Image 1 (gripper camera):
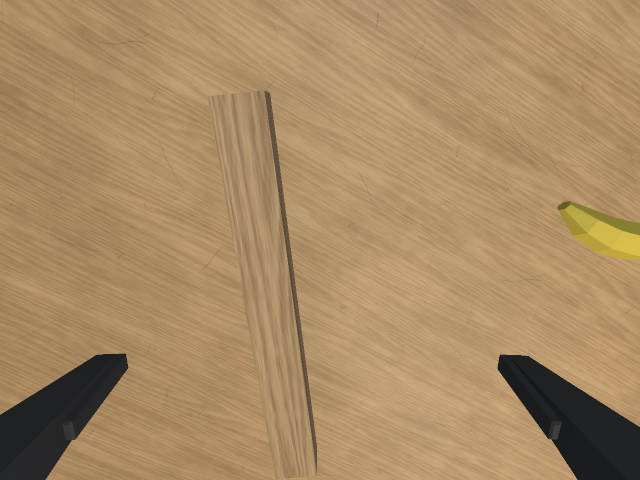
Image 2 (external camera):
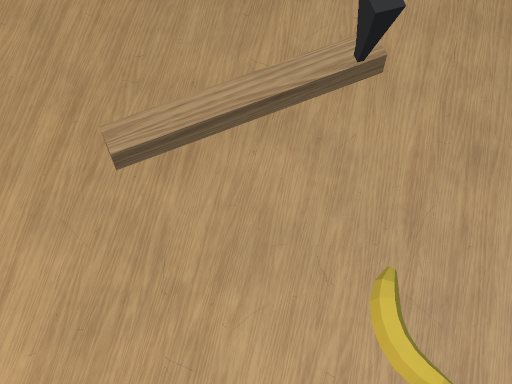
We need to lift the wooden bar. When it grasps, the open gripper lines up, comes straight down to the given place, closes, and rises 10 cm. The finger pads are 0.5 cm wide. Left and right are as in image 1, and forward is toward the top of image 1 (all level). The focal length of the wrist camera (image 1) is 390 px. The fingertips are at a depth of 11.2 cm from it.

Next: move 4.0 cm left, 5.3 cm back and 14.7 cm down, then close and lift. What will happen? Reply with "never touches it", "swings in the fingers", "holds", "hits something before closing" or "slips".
holds
